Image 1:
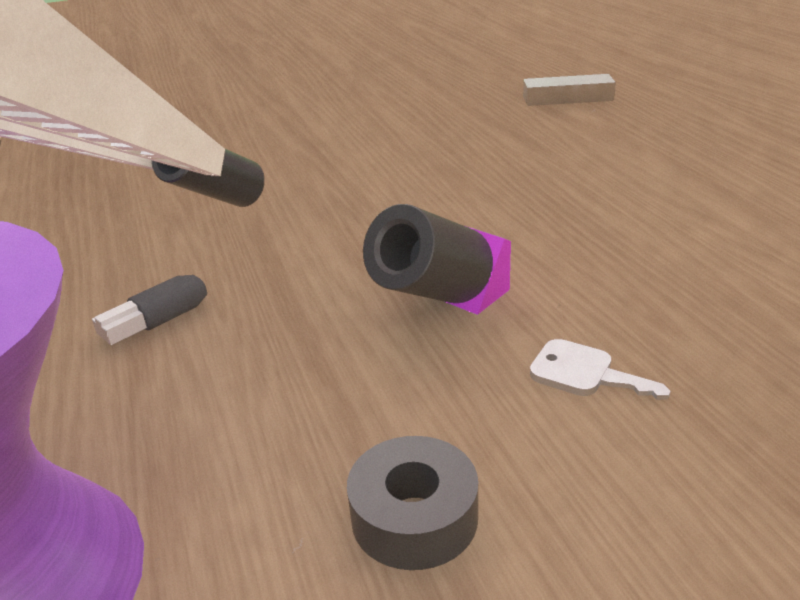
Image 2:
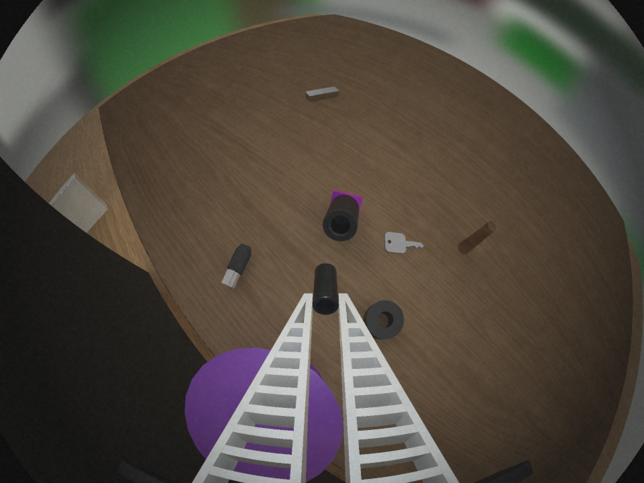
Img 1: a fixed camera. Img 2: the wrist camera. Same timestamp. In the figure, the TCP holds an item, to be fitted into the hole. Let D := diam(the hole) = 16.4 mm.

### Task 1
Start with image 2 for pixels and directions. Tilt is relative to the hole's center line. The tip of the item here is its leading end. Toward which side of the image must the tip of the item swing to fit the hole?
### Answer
Right
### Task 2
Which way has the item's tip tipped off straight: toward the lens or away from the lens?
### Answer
Away from the lens, by 2°.
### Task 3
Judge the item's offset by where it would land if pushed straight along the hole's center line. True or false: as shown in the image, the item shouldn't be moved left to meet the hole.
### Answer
True
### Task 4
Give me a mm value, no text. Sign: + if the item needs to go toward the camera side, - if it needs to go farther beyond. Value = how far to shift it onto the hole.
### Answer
-4.1
